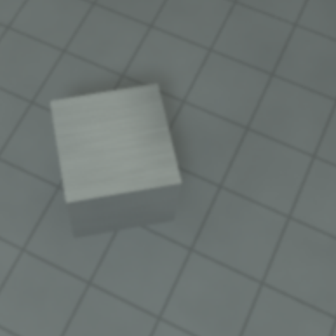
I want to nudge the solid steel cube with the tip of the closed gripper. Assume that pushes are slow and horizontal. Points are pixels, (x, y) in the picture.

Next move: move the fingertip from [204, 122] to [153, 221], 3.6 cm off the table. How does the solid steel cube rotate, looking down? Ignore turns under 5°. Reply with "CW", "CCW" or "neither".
CW
